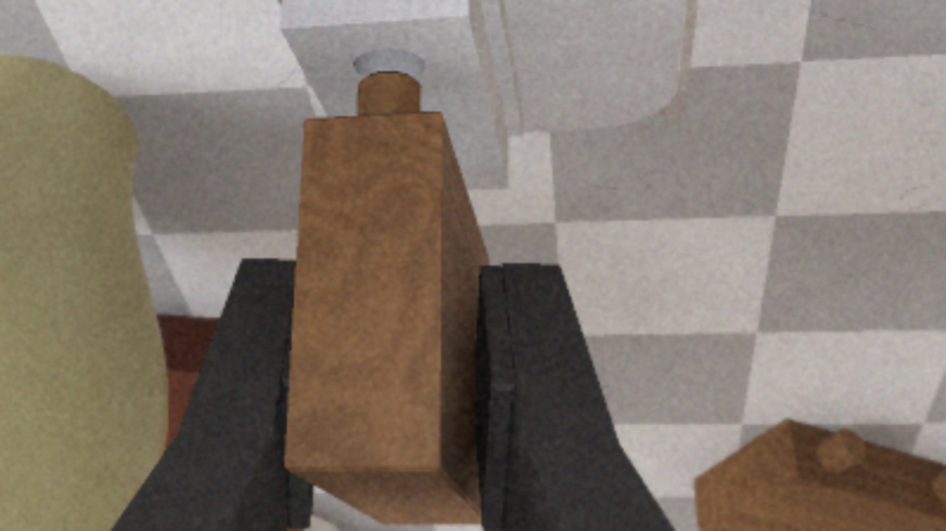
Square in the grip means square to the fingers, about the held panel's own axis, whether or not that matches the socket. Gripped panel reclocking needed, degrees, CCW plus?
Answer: -10°
